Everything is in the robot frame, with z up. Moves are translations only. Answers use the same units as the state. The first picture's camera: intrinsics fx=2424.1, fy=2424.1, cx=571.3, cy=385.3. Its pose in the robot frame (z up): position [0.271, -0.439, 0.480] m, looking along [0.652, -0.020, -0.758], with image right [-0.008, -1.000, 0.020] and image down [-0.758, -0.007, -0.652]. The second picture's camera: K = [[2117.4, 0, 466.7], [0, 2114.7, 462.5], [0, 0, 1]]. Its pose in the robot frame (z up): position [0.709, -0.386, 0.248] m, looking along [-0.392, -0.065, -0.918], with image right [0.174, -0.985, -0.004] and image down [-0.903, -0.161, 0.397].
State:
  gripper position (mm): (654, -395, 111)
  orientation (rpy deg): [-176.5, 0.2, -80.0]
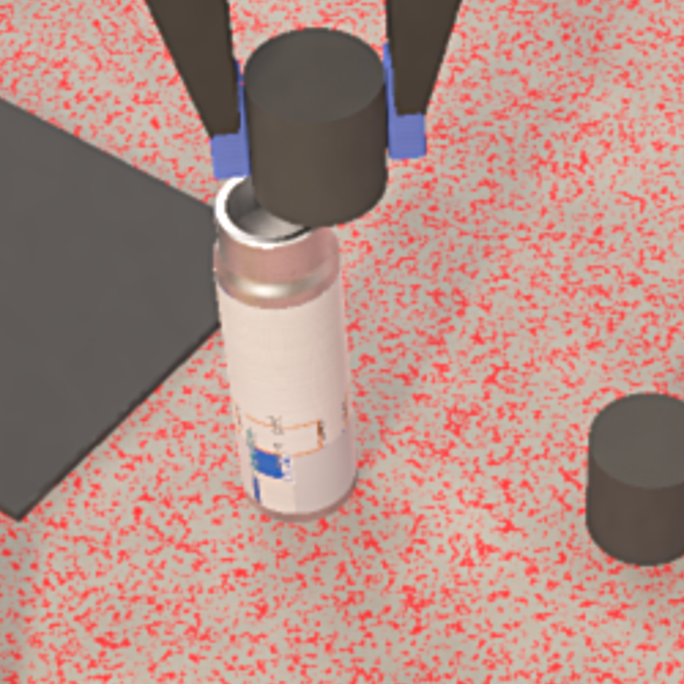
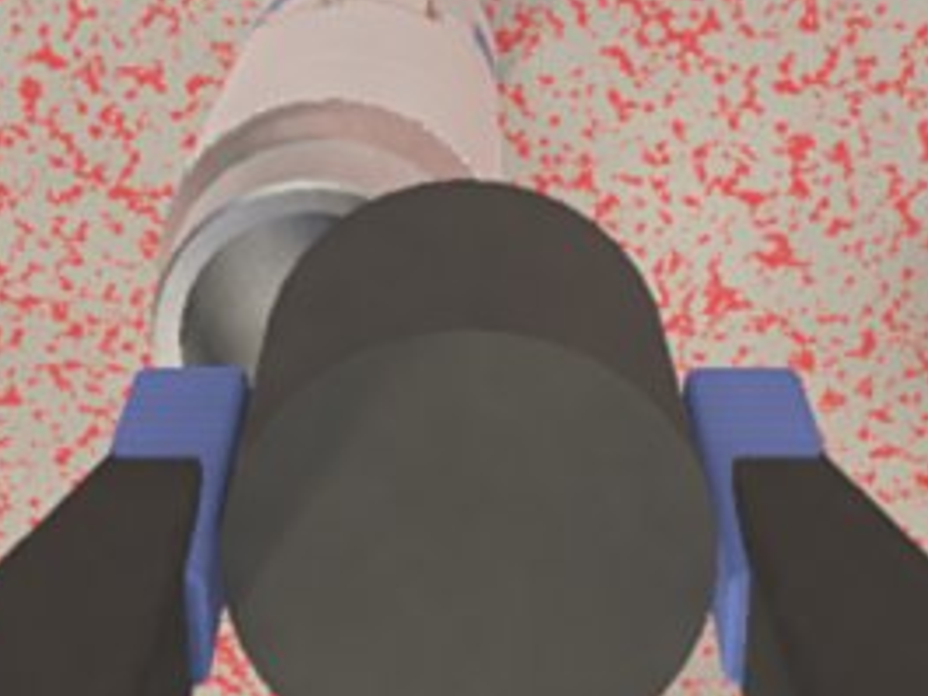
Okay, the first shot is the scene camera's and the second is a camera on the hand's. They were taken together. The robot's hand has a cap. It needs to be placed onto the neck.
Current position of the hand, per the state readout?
(654, -395, 111)

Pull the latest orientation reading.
[-176.5, 0.2, -80.0]

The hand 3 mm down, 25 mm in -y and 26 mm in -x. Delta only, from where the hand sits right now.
(-26, -25, -3)
